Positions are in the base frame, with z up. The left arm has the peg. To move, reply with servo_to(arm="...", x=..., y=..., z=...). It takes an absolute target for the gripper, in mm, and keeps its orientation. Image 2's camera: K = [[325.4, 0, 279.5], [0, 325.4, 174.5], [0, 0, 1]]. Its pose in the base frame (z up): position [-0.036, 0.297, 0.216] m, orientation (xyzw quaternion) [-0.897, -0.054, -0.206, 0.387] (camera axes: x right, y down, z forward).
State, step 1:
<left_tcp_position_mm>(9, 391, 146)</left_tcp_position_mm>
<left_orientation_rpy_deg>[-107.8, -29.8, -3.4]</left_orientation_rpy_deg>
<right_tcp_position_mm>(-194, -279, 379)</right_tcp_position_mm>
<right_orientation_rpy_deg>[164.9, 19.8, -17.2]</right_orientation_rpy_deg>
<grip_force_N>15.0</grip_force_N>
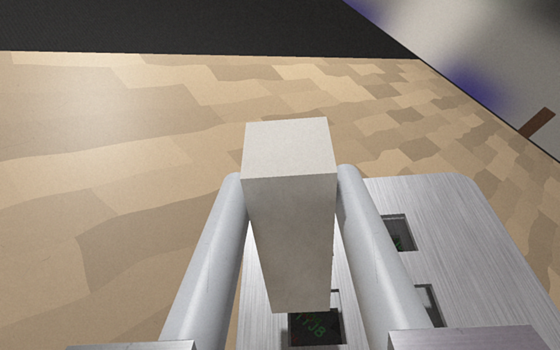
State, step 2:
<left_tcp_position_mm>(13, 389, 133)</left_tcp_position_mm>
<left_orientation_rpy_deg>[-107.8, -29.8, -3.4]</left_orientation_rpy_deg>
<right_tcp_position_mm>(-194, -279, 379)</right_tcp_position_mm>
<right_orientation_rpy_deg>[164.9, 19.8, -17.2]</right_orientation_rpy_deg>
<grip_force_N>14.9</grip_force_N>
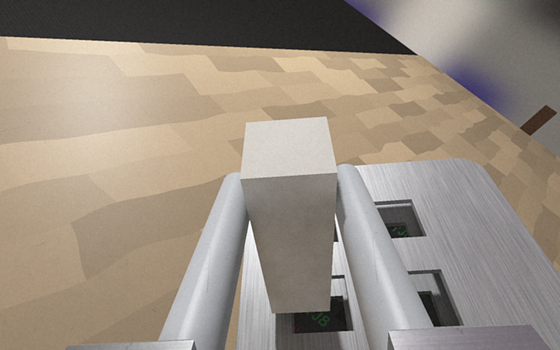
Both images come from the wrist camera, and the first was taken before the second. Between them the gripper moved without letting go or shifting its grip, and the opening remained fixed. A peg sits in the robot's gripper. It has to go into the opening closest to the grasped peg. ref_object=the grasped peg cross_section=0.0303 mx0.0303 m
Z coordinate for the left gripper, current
133 mm
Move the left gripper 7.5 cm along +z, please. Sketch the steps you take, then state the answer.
Now at (13, 389, 133)
Move by (0, 0, 75)
x: 13 + 0 = 13
y: 389 + 0 = 389
z: 133 + 75 = 208
Answer: servo_to(arm="left", x=13, y=389, z=208)
